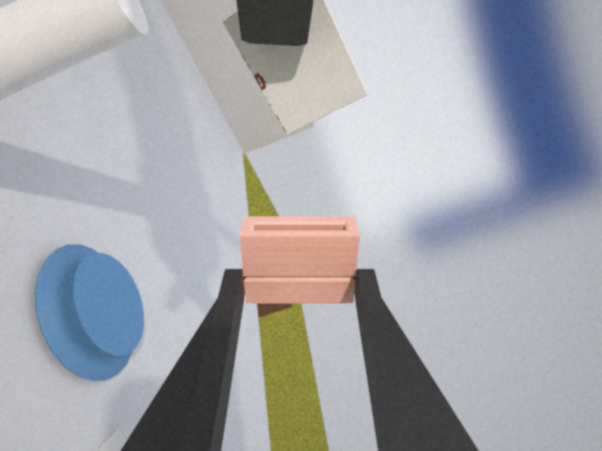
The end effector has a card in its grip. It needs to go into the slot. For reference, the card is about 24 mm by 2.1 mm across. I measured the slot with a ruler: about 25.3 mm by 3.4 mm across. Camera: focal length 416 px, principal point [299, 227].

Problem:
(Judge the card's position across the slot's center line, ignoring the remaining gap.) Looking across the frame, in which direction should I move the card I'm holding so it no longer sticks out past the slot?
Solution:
To the left.

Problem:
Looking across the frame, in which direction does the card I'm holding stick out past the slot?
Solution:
To the right.

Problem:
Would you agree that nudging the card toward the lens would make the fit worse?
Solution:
No

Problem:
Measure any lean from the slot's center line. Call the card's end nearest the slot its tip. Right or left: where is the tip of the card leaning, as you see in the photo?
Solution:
right

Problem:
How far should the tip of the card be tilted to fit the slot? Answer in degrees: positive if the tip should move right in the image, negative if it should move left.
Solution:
-29°

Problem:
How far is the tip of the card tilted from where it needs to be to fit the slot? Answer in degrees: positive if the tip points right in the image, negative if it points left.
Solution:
+29°

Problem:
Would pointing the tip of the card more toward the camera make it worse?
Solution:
Yes
